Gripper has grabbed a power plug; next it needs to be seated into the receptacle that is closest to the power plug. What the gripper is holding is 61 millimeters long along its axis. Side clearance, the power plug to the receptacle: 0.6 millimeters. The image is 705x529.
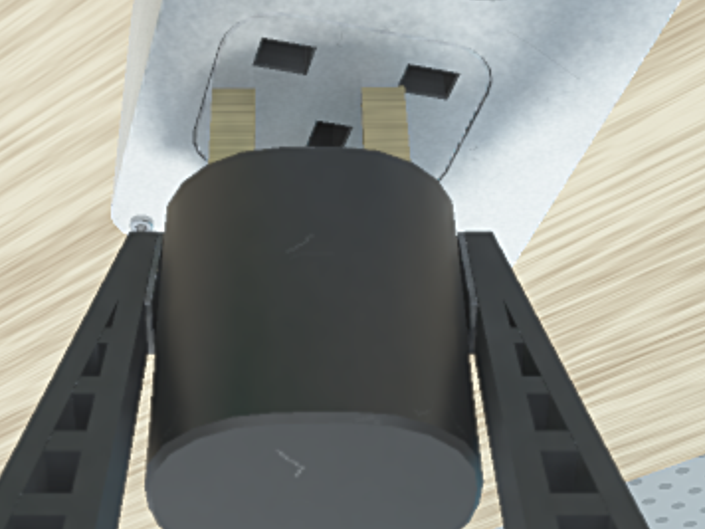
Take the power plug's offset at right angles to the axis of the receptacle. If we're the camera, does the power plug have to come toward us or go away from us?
toward us
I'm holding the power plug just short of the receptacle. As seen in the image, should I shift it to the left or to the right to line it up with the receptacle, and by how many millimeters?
To the right, 4.8 mm
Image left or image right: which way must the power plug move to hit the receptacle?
Image right
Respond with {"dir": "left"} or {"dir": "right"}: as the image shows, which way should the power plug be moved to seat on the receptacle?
{"dir": "right"}
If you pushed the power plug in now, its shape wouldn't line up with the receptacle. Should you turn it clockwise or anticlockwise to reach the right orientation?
Turn it clockwise.
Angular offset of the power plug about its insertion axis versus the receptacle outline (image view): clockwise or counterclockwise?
counterclockwise
